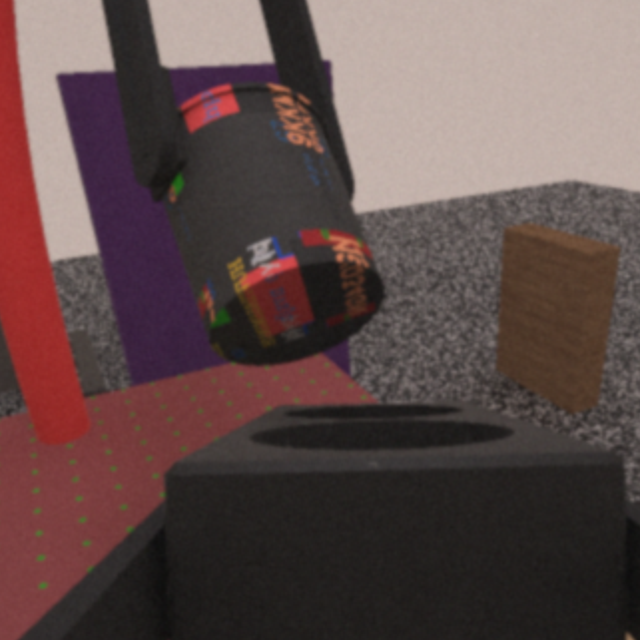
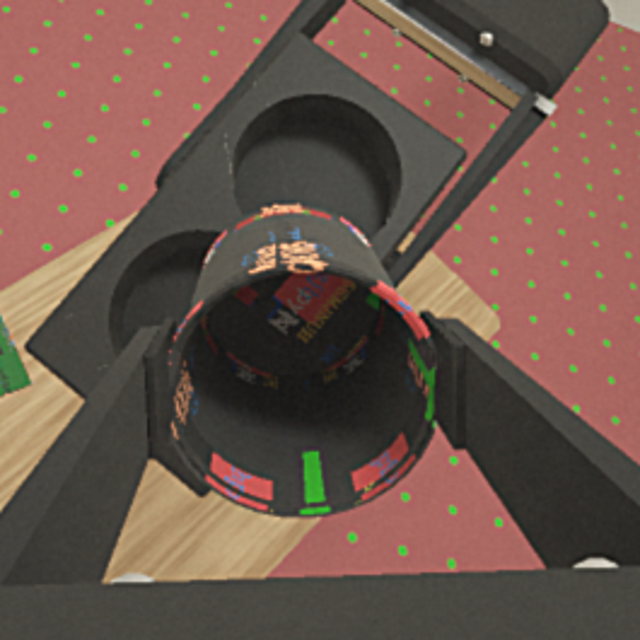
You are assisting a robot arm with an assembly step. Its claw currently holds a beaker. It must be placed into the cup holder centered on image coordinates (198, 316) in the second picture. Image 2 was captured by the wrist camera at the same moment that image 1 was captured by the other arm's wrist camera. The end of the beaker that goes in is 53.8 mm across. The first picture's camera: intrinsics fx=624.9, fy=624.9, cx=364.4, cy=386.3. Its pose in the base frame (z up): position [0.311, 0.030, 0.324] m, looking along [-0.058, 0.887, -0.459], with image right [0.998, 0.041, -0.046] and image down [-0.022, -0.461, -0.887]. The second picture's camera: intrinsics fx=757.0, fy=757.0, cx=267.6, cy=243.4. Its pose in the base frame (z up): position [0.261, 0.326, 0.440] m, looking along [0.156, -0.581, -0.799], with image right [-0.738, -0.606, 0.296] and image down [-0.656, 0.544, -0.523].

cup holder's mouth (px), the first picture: (372, 410)
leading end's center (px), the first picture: (299, 319)
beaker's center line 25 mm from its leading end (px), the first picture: (275, 252)
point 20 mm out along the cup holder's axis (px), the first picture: (371, 350)
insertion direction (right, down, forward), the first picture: [0.02, 1.00, 0.04]
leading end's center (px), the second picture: (291, 293)
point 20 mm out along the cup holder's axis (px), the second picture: (193, 307)
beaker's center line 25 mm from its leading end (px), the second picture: (294, 327)
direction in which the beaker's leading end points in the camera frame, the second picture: [-0.01, -0.28, 0.96]
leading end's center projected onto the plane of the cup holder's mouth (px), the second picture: (287, 309)
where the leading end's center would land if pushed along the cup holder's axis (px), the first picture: (302, 417)
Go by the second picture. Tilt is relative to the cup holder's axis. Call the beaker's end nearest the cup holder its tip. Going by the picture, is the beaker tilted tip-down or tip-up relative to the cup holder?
tip-up
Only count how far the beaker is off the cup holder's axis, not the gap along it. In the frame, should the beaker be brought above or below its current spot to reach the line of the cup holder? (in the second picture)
Below
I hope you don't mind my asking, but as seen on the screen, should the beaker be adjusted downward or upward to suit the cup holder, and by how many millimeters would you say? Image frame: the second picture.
Downward, 2.5 mm
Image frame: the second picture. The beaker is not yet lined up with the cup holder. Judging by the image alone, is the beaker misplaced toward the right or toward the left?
Toward the right
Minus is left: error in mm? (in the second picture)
29.2 mm
